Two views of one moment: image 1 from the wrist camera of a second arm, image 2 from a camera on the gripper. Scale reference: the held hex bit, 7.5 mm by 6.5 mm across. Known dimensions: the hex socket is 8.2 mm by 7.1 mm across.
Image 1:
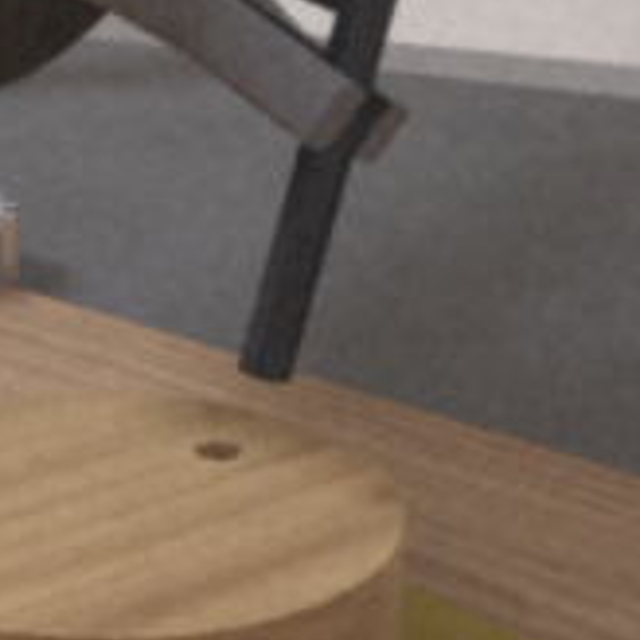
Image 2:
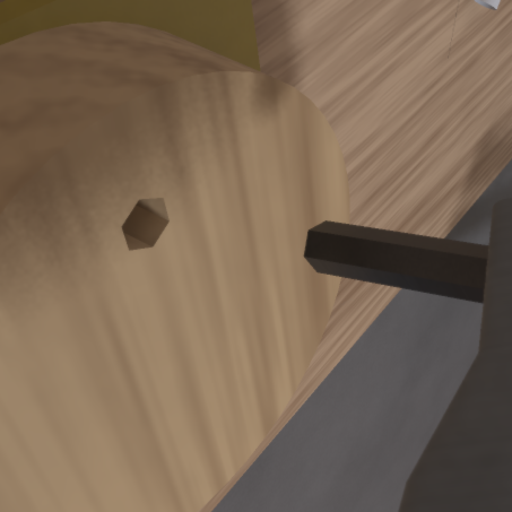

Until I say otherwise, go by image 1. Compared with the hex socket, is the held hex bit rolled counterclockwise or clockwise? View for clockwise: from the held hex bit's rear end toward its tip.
Counterclockwise
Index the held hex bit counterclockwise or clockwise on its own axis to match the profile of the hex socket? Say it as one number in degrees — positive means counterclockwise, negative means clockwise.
-18
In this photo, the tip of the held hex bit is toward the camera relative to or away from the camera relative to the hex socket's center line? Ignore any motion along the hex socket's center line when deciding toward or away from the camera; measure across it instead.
Toward
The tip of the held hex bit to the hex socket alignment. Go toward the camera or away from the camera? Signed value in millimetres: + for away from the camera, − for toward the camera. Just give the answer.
13.7
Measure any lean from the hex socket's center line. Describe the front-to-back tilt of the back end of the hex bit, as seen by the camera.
Leaning away from the camera
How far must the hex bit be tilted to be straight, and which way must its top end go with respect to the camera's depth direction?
12 degrees, top end toward the camera
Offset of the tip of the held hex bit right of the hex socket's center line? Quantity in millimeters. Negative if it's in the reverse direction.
5.7
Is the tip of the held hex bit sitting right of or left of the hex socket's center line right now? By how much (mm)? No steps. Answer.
Right, 5.7 mm
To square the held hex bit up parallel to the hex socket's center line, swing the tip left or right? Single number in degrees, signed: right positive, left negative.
13
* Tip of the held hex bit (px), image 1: [262, 378]
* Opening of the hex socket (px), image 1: [219, 451]
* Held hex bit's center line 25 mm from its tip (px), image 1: [312, 201]
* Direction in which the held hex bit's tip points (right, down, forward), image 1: [-0.24, 0.96, 0.16]
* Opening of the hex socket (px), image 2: [146, 223]
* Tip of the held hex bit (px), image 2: [318, 246]
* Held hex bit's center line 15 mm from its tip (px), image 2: [405, 260]
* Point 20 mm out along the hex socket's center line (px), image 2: [271, 284]
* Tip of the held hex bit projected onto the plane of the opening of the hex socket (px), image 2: [225, 202]
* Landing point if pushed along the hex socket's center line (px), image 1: [258, 489]
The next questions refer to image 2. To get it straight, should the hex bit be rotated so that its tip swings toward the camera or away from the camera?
Toward the camera
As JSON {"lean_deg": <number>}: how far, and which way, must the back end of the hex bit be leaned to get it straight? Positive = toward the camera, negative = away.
{"lean_deg": -14}
